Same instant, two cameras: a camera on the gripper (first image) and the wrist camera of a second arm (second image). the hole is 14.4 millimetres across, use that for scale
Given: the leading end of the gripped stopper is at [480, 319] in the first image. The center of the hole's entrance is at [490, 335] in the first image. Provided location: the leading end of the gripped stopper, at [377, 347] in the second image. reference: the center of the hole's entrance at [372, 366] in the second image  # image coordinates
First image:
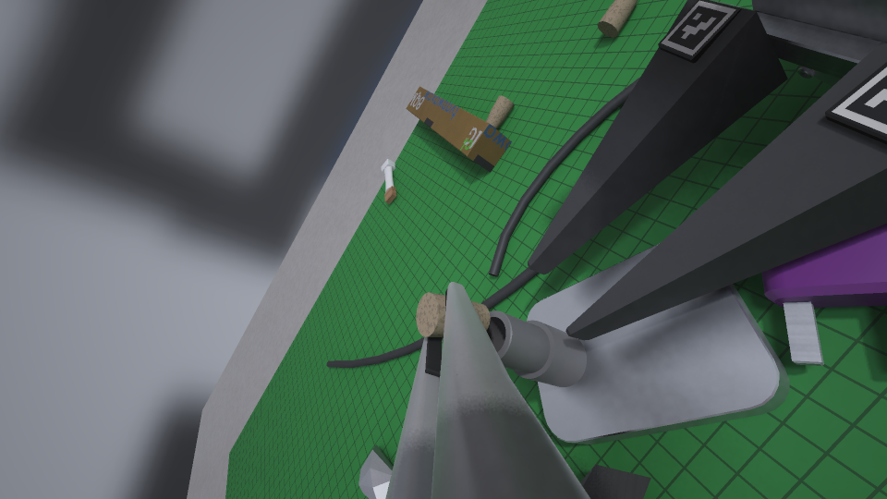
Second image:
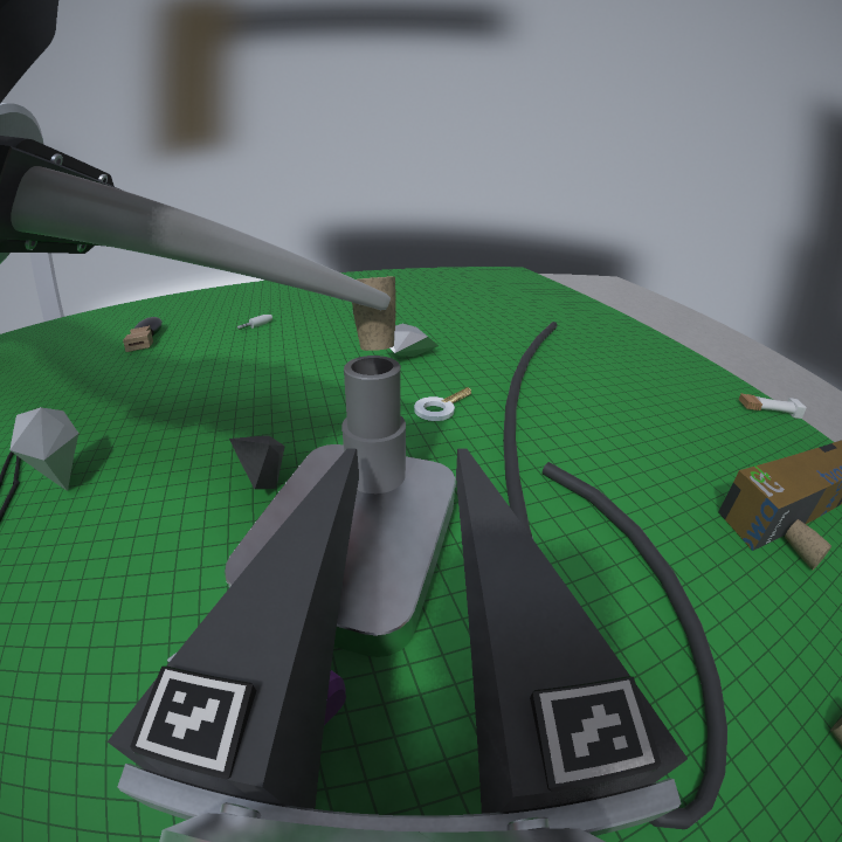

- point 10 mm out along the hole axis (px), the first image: [472, 329]
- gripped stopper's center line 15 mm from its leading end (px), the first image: [445, 316]
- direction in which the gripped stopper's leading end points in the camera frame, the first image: [0.84, 0.17, 0.52]
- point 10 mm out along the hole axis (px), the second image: [371, 338]
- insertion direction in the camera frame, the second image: [-0.03, 0.85, 0.52]
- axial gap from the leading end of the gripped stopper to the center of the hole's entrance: 9 mm
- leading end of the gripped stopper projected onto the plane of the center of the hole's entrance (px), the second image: [377, 371]
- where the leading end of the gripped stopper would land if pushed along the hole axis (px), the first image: [496, 324]
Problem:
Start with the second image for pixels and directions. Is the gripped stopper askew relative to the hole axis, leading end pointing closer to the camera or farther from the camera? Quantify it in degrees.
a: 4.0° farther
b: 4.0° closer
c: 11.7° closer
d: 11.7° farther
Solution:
c
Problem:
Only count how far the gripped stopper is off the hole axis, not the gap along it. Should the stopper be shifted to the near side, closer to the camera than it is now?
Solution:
No
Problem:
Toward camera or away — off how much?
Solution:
4 mm toward the camera.
